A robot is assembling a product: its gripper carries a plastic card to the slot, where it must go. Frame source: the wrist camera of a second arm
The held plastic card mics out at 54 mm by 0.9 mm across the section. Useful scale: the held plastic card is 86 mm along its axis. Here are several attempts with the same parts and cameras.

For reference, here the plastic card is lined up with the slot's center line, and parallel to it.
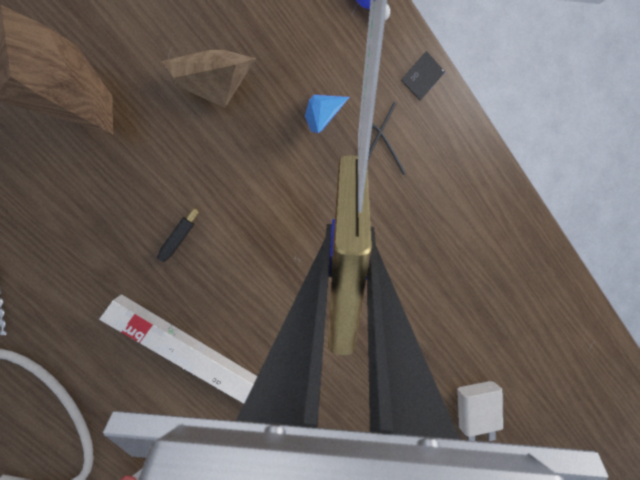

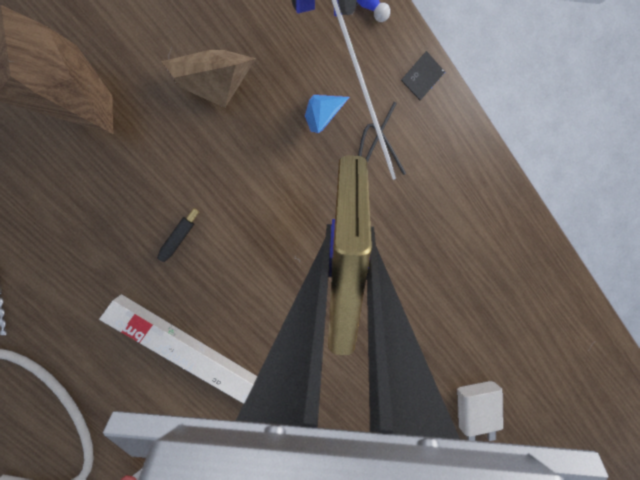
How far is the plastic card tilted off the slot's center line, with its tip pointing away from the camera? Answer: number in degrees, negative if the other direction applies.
-21
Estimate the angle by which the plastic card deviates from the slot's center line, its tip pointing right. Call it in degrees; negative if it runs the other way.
27
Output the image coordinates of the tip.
(390, 165)
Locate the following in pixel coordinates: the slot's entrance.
(356, 192)
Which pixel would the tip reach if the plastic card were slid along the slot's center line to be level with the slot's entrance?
(386, 189)

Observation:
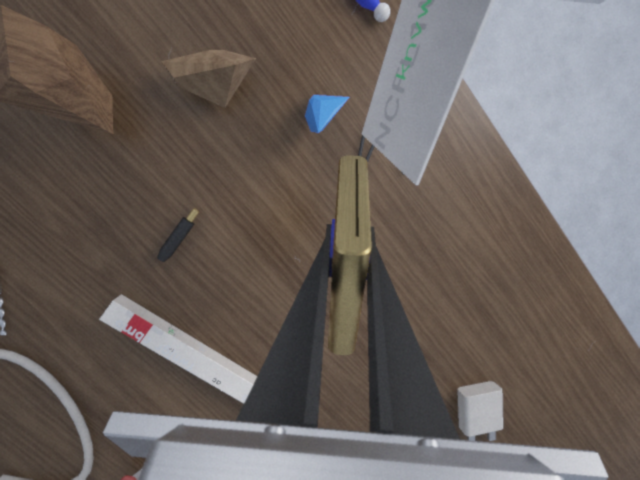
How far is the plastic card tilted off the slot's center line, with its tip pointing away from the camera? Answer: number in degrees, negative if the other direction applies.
-15
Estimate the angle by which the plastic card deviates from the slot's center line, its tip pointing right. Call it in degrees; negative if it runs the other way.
-11
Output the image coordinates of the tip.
(384, 155)
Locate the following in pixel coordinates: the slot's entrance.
(356, 192)
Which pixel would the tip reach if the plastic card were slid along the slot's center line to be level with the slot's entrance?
(378, 197)

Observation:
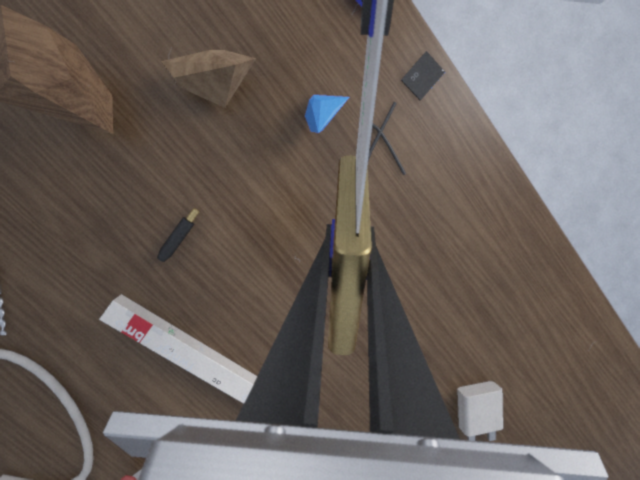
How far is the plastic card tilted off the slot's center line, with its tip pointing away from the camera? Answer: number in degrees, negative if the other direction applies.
0
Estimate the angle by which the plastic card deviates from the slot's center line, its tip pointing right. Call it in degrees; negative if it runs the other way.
0
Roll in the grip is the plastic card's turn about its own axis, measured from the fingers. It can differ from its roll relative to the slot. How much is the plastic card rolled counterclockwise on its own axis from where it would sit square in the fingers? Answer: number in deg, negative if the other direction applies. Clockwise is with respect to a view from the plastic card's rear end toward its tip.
0
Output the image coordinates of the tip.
(357, 189)
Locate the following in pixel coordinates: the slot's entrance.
(356, 192)
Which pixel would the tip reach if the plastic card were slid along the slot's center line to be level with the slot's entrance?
(356, 192)

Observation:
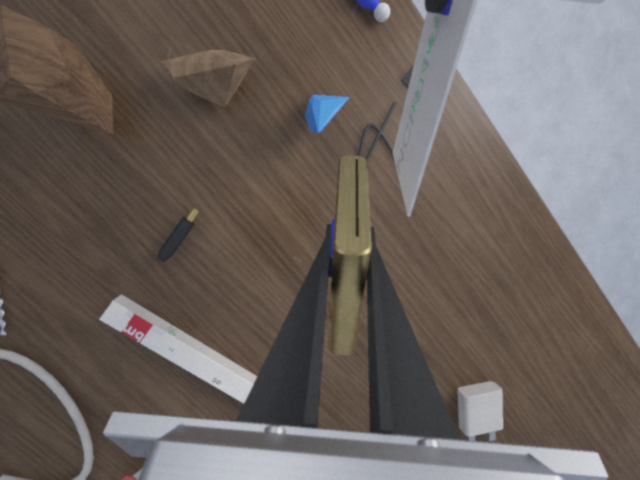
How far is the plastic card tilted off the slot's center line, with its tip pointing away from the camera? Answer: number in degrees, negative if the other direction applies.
-7
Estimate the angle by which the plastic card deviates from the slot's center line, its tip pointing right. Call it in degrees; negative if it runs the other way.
-4
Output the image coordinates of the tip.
(399, 179)
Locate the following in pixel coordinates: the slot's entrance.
(356, 192)
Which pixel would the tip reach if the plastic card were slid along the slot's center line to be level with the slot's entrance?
(397, 193)
